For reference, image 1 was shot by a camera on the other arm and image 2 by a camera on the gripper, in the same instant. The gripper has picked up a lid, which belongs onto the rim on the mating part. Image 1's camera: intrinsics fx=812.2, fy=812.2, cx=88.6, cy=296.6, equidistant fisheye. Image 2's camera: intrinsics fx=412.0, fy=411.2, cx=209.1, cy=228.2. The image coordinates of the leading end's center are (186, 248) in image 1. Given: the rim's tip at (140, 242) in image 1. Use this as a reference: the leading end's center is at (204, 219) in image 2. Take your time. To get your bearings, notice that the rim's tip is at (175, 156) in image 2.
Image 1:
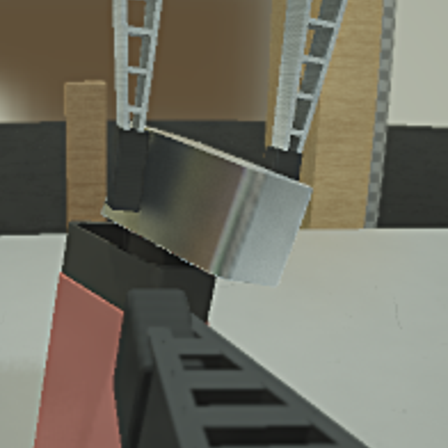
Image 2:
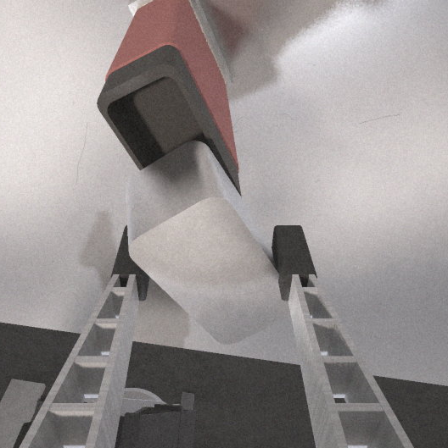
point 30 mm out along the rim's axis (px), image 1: (156, 153)
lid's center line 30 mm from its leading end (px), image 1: (218, 154)
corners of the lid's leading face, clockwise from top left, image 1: (93, 211), (160, 223), (284, 288), (219, 279)
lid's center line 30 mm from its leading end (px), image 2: (222, 281)
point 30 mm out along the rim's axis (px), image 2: (171, 212)
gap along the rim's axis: 5 mm
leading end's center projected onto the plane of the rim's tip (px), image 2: (204, 210)
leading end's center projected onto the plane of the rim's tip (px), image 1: (182, 265)
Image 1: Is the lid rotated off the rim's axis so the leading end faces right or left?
left
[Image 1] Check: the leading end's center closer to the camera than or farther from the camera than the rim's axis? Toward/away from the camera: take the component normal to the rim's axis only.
closer
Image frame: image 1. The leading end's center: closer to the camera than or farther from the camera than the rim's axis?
closer
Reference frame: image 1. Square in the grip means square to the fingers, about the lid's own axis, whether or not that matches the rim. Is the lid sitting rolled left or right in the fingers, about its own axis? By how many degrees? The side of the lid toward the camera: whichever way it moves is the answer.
right, 29.4°
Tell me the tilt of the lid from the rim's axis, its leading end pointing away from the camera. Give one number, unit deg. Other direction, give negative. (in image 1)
-3.0
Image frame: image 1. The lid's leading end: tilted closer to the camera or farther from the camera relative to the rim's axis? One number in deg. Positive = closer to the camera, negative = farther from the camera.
3.0
